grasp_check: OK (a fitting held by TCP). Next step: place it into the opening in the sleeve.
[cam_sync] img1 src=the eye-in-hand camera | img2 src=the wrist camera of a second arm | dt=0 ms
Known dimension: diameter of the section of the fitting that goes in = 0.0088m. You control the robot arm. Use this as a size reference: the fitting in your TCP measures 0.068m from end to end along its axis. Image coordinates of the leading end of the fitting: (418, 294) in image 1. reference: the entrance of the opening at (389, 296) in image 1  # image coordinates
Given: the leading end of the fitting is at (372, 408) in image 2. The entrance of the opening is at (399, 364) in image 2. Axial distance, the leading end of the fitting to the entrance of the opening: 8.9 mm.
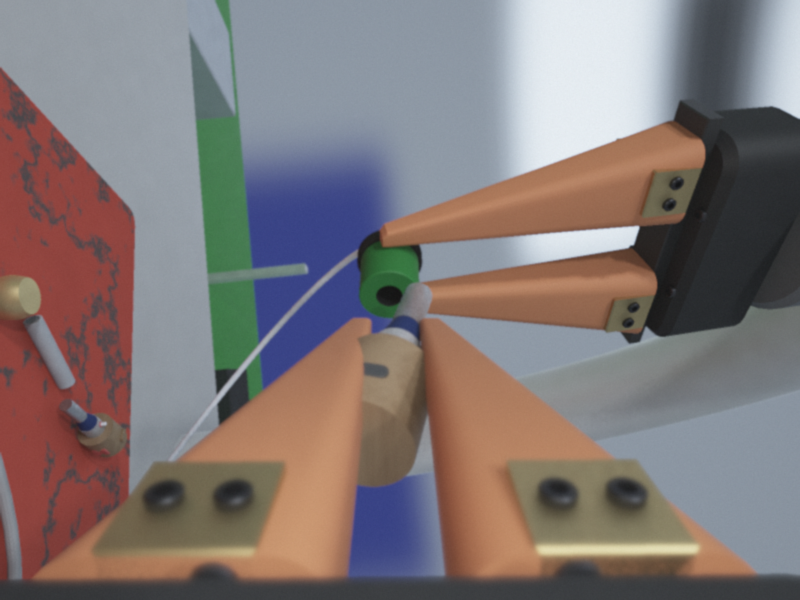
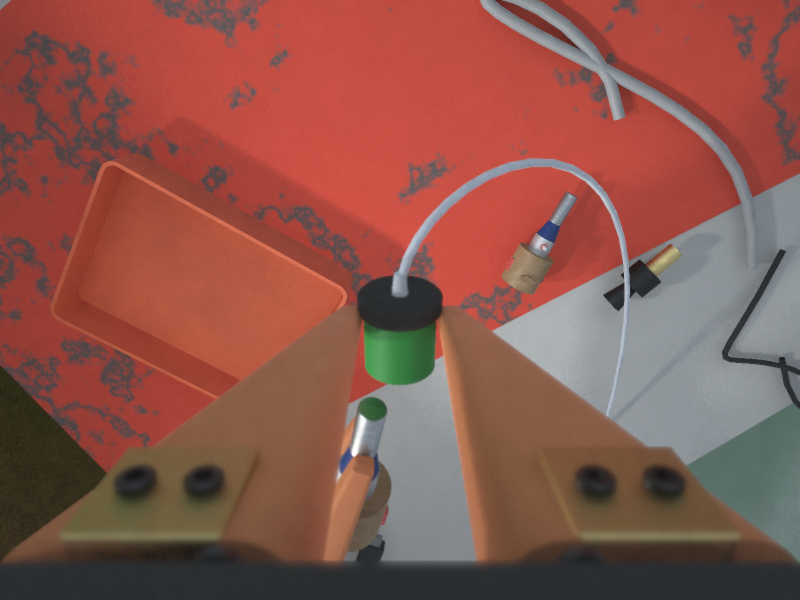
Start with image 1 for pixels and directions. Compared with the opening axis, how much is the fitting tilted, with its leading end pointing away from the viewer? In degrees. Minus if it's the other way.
+10
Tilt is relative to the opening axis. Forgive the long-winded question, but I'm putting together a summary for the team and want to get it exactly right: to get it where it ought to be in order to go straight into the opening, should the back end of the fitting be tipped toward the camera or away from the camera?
Away
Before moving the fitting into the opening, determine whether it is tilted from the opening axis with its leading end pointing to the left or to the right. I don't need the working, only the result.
right
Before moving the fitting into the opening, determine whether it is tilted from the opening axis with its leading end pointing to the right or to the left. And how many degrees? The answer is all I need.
13° right
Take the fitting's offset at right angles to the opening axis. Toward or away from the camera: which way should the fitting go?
Away from the camera
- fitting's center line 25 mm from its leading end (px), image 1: (401, 337)
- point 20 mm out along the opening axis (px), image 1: (389, 337)
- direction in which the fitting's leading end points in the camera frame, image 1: [0.22, -0.48, 0.85]
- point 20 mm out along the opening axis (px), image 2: (399, 416)
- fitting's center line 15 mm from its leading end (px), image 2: (365, 437)
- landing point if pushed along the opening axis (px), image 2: (371, 384)
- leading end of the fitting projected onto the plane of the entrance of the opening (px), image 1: (417, 277)
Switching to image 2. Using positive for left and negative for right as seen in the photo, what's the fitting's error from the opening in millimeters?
+8.2 mm
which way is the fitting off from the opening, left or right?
left
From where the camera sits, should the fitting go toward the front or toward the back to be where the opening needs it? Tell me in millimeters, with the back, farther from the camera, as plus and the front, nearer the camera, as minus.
+9.1 mm
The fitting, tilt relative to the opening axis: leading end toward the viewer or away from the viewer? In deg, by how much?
13° toward
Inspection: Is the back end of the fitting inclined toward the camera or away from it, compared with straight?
The back end is inclined 13° away from the camera.
